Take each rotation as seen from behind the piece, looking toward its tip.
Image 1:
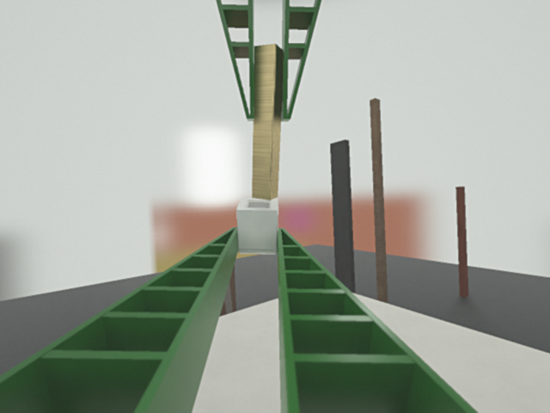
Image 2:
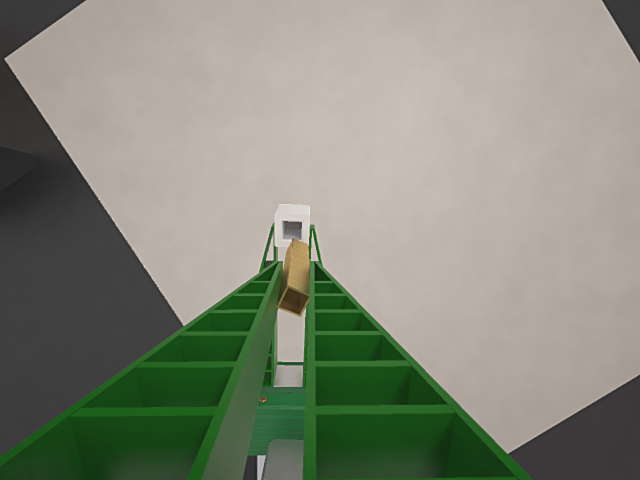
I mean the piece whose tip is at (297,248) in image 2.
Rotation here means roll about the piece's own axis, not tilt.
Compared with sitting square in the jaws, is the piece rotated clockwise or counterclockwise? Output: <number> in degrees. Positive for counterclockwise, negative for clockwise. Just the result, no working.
-26
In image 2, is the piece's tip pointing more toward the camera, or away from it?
away
